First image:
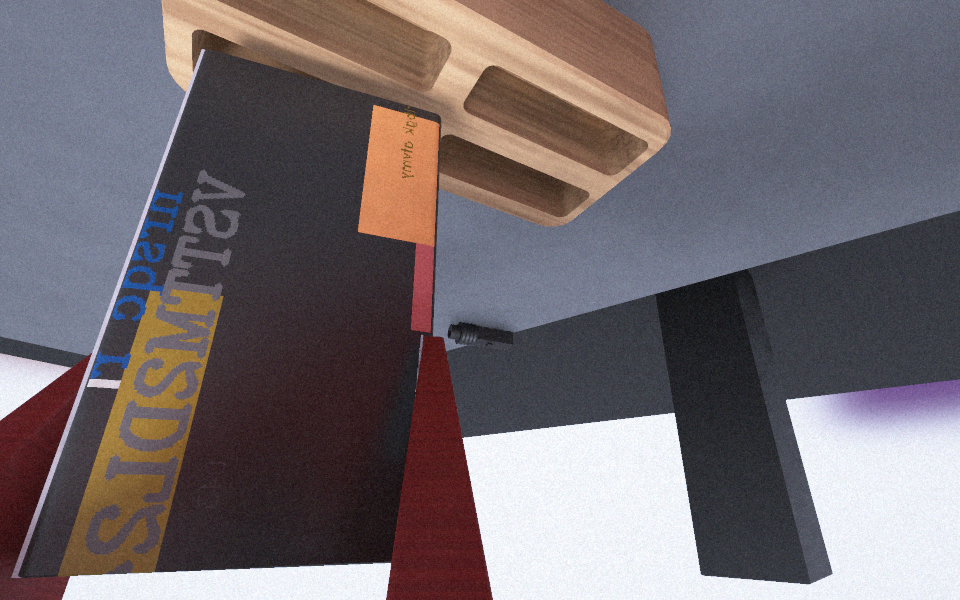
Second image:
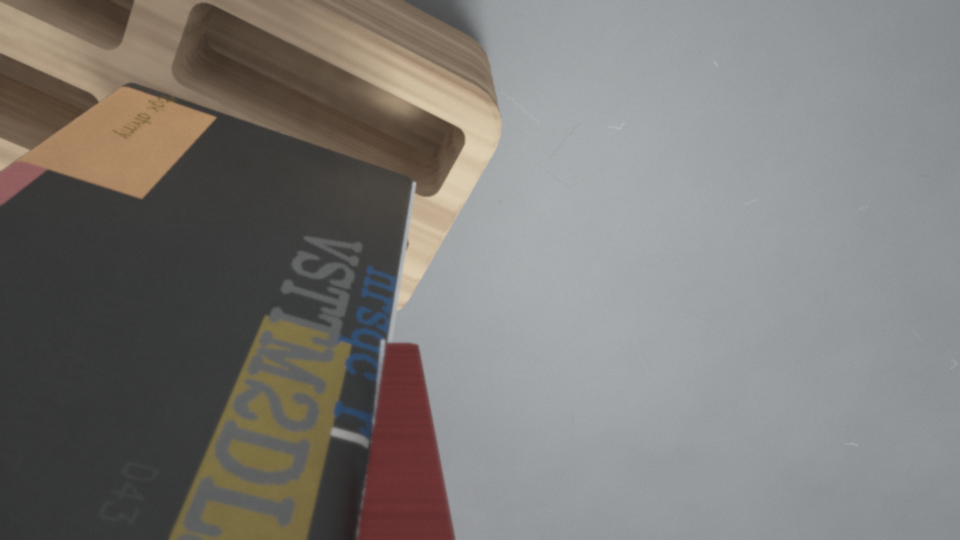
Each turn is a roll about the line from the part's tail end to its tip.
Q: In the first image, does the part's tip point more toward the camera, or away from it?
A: Away

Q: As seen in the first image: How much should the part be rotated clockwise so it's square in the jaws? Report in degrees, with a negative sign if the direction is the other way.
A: -20
